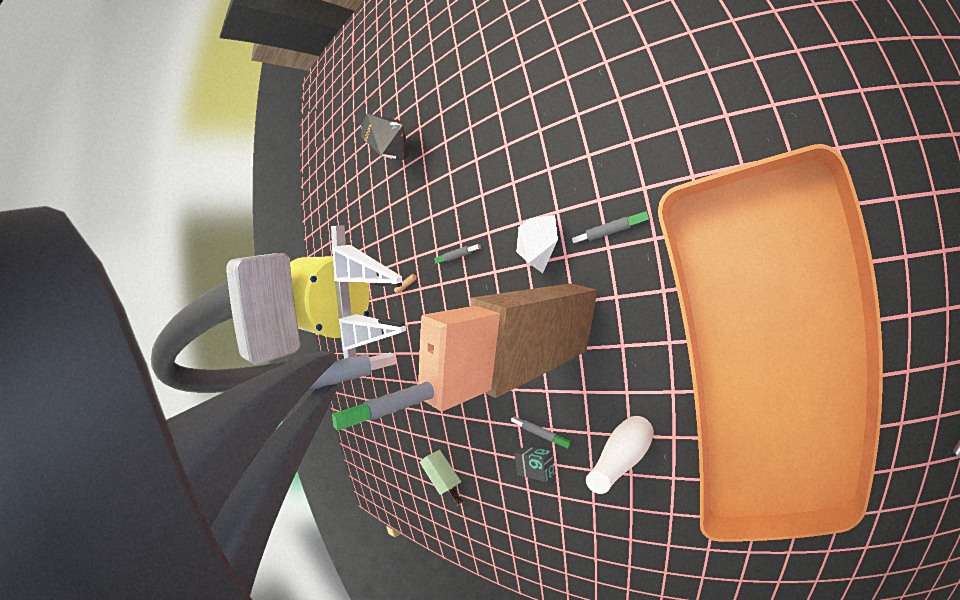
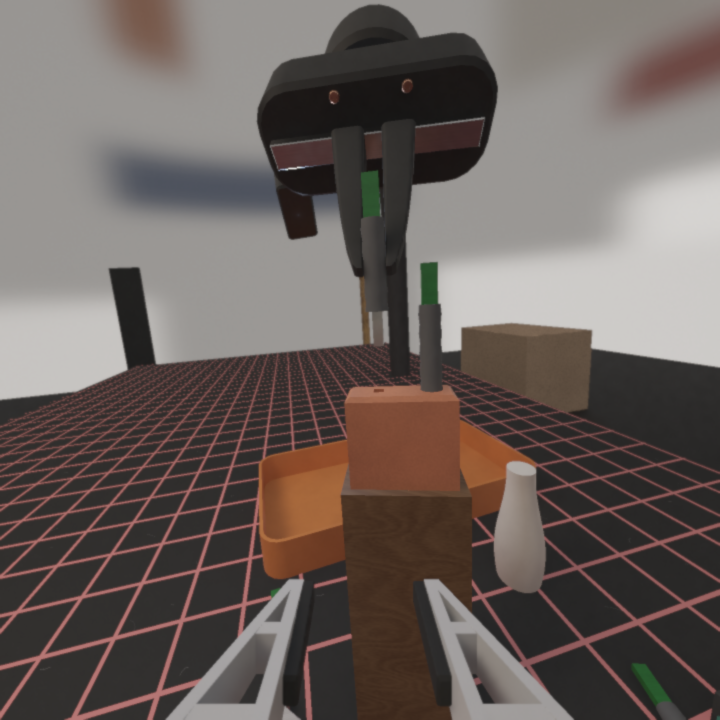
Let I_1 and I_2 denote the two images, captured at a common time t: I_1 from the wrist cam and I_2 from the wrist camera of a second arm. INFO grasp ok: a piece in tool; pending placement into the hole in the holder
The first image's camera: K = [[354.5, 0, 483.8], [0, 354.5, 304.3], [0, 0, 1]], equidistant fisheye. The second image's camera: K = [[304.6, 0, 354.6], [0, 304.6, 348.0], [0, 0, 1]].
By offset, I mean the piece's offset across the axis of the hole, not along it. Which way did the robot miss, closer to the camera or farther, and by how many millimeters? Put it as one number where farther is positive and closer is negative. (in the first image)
+2.3 mm
